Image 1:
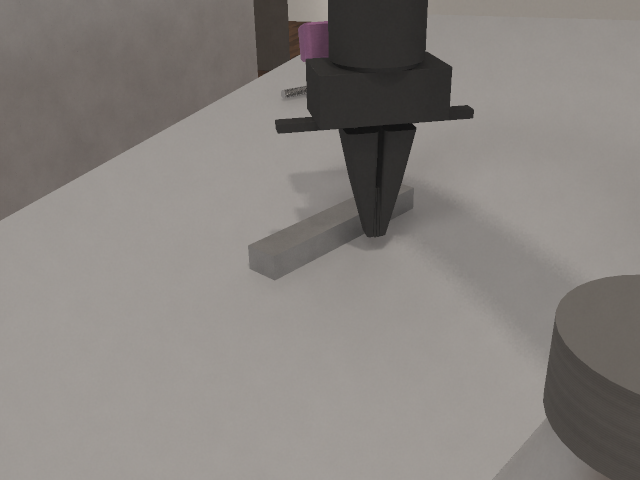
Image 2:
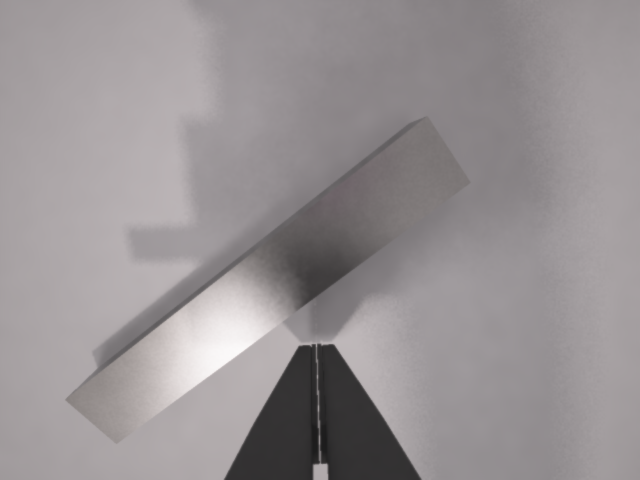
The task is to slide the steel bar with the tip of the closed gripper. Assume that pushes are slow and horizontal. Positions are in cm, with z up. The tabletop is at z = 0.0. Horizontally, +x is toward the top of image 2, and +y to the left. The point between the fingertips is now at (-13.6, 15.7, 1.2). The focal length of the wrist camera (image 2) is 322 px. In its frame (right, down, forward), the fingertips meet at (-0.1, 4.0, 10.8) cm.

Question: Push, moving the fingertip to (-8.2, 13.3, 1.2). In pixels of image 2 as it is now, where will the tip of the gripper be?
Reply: (398, 196)

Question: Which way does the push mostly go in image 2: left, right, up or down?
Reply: up

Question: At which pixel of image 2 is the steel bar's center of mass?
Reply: (258, 288)

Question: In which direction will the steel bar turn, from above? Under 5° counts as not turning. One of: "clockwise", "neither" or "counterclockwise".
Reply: counterclockwise

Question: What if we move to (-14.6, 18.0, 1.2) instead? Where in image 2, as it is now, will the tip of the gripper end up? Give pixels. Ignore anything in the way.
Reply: (249, 387)
